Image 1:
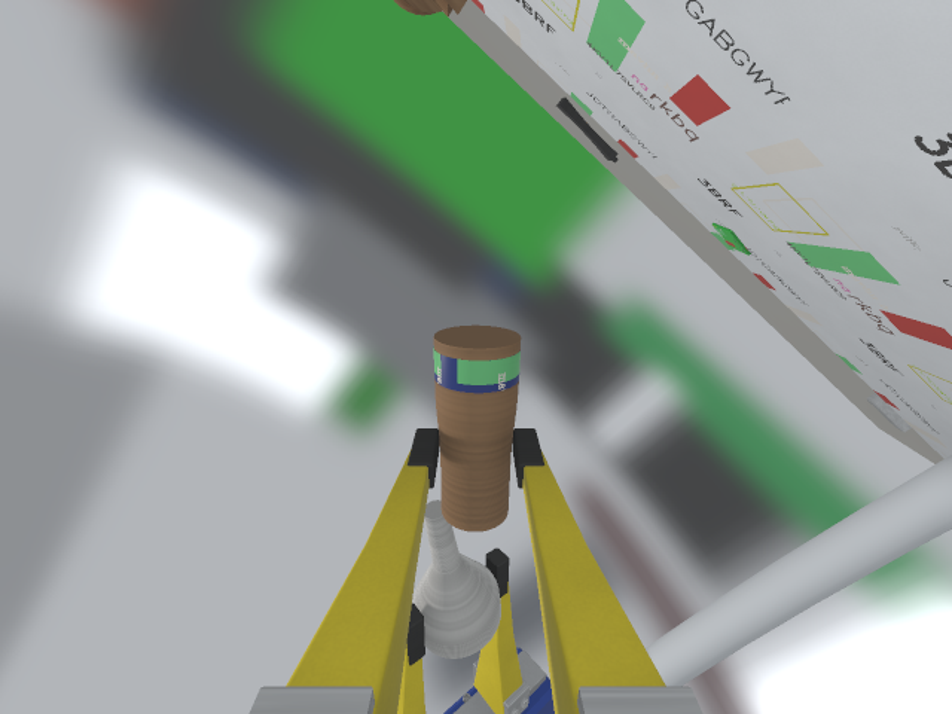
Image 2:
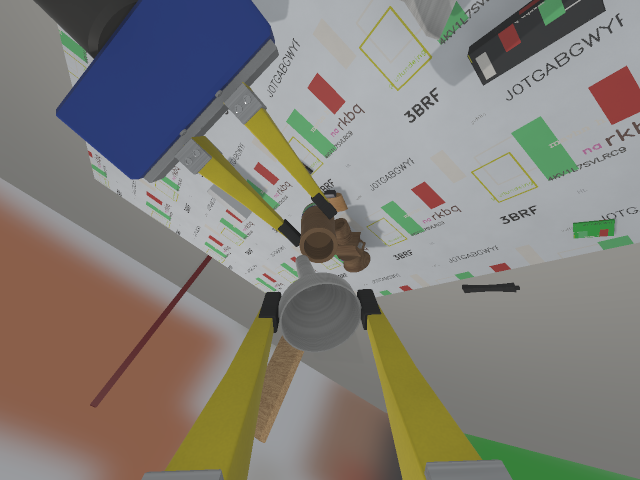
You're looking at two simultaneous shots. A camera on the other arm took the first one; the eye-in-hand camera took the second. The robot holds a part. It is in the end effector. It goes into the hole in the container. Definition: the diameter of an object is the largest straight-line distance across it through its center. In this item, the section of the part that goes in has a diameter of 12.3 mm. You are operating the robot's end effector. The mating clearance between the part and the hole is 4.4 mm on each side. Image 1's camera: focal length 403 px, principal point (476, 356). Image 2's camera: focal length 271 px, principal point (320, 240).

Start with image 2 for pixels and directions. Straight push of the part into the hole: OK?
Not yet. Swing the part's tail end 11° left, pivoting on its tip. Shift the part 11.4 mm right and 11.7 mm toward the camera. Then slide it straight in.

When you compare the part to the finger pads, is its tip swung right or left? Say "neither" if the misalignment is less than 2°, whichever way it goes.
left
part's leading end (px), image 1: (434, 509)
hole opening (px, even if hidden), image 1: (474, 508)
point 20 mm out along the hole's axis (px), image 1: (474, 548)
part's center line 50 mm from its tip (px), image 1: (453, 588)
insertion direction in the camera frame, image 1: [0.01, -0.95, -0.31]
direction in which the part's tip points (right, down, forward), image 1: [-0.12, -0.89, -0.43]
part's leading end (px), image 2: (302, 261)
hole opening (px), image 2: (318, 246)
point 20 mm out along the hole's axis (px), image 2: (319, 258)
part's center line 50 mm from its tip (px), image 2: (315, 300)
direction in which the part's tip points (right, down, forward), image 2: [-0.21, -0.36, 0.91]
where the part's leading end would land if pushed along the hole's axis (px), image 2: (302, 260)
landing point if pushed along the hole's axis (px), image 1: (434, 507)
